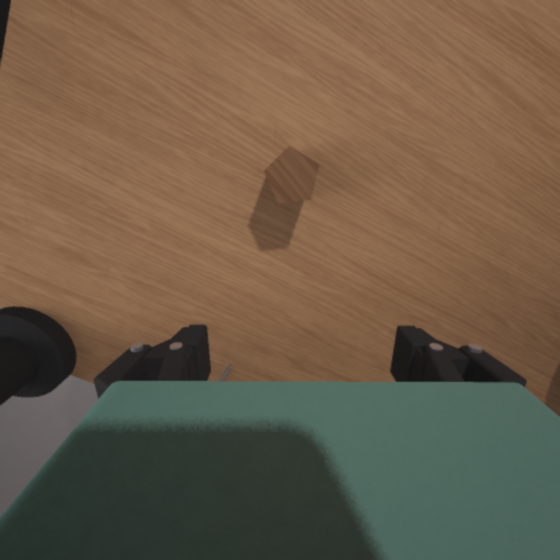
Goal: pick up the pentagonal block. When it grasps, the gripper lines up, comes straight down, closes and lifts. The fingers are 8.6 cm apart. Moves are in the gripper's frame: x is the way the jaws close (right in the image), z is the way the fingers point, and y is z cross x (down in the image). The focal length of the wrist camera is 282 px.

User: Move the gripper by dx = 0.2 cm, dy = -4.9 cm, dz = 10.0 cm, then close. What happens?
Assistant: It slips out as the fingers close.
